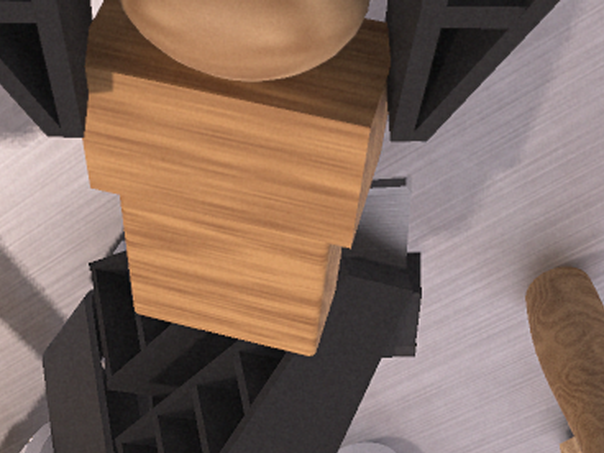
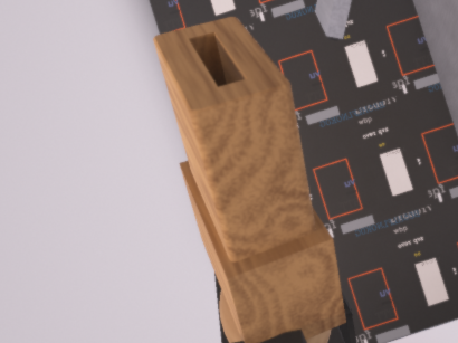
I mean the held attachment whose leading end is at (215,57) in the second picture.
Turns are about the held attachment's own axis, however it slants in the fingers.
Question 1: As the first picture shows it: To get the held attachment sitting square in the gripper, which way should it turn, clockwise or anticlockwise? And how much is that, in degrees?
16° anticlockwise
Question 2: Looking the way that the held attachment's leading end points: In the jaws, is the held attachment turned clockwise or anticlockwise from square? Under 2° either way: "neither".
Clockwise
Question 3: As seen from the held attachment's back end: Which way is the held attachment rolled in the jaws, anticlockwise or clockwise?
Clockwise
